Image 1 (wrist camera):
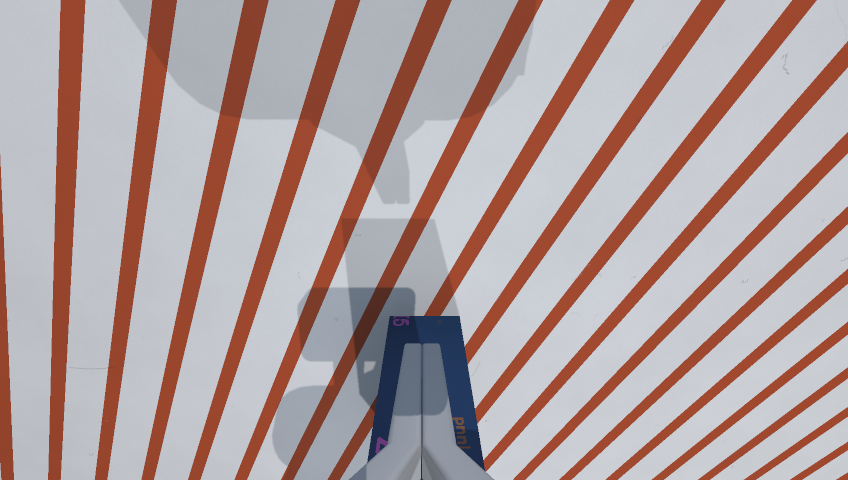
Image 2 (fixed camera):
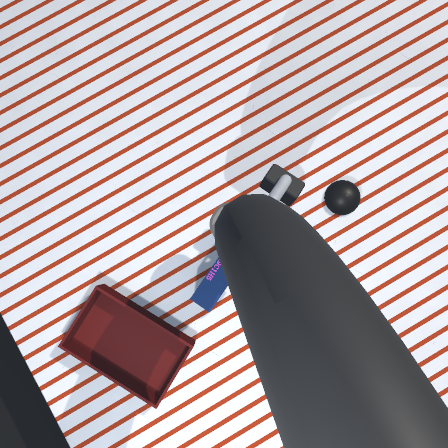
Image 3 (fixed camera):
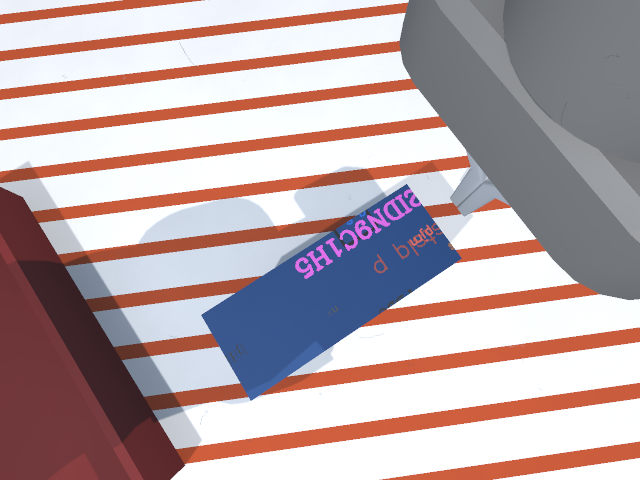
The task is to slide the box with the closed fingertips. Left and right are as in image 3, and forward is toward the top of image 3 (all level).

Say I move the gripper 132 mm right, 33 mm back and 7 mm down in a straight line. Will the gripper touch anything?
No.
